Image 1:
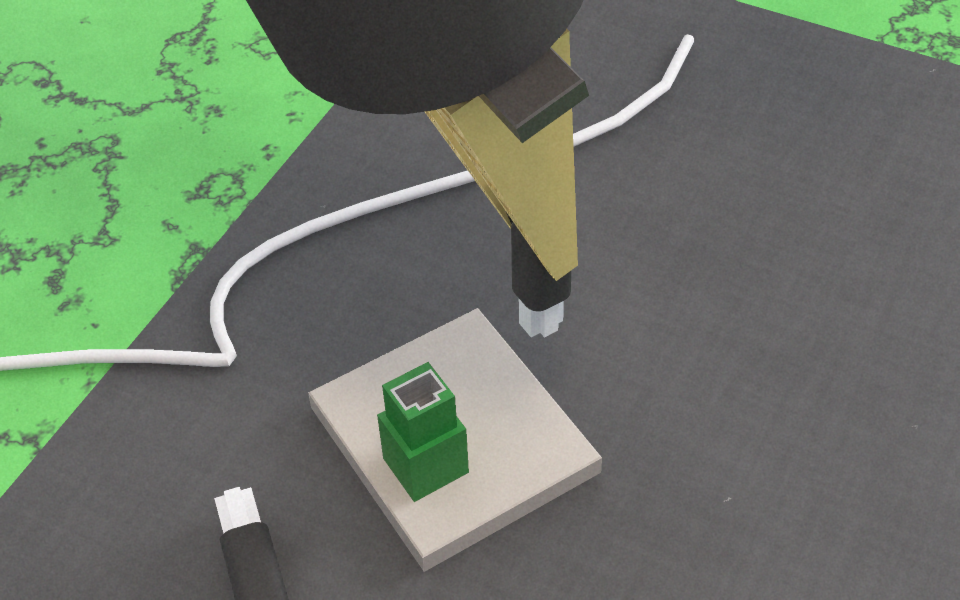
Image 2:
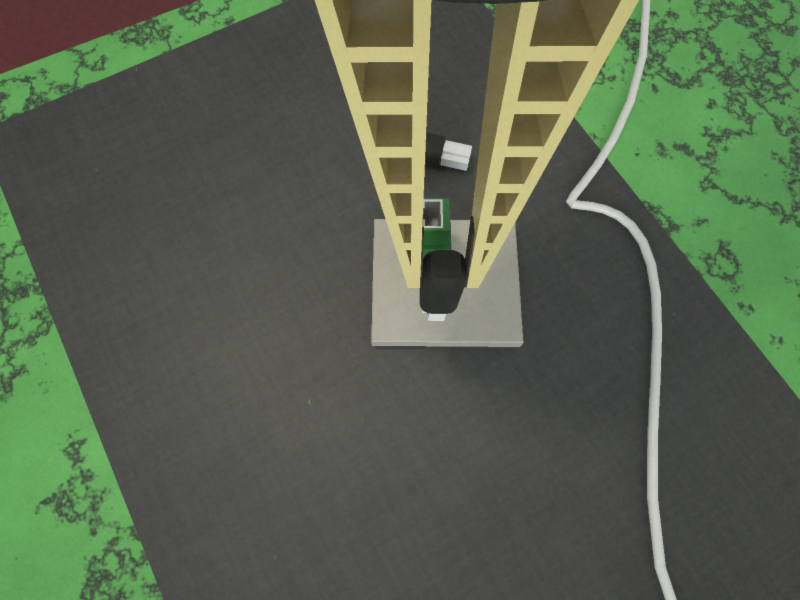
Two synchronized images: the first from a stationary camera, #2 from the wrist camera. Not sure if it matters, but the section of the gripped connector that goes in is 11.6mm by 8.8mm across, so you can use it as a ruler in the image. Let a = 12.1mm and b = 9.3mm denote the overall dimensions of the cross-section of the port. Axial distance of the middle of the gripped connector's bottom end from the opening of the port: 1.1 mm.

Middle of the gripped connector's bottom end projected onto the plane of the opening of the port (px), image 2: (435, 308)
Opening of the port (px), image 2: (432, 213)
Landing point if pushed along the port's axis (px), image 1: (541, 324)
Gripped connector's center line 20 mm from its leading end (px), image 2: (439, 291)
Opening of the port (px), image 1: (418, 389)
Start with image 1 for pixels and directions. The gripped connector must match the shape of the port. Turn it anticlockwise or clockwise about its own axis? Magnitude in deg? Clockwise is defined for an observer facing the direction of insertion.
0.0°
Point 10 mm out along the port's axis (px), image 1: (416, 369)
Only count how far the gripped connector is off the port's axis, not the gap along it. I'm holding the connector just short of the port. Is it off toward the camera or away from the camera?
It's off away from the camera.
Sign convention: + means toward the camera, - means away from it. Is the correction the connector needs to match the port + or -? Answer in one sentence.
The correction is +.
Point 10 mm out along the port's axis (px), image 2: (434, 202)
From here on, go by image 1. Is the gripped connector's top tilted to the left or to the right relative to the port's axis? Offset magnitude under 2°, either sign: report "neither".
neither
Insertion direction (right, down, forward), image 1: [0.03, 0.64, 0.76]
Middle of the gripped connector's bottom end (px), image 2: (435, 307)
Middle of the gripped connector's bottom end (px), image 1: (541, 322)
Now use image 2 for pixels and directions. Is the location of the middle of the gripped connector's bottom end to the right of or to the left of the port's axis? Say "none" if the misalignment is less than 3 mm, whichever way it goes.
Right
